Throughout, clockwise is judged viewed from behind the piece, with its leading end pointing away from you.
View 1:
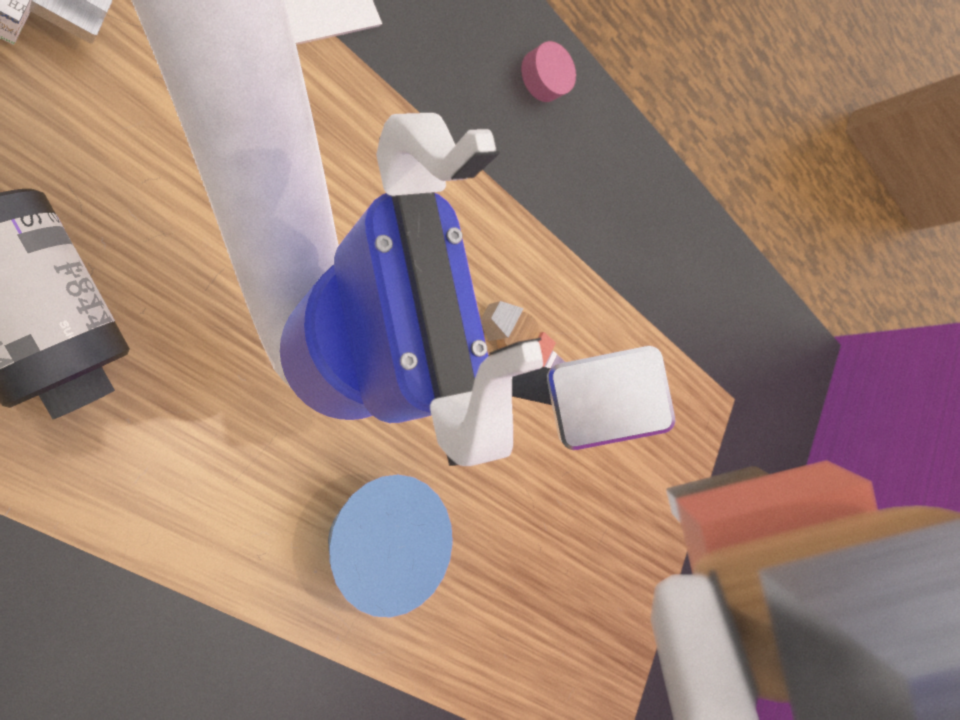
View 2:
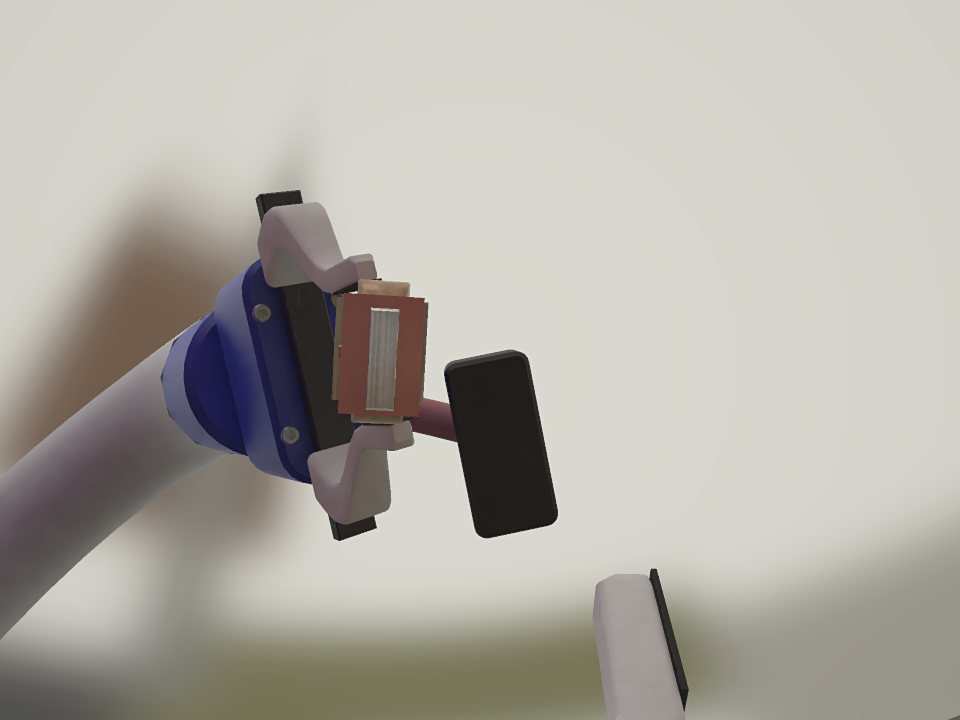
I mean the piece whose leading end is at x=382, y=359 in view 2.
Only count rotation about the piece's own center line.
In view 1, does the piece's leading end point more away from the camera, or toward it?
away
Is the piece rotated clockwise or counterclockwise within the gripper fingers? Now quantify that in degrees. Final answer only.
counterclockwise, 16°
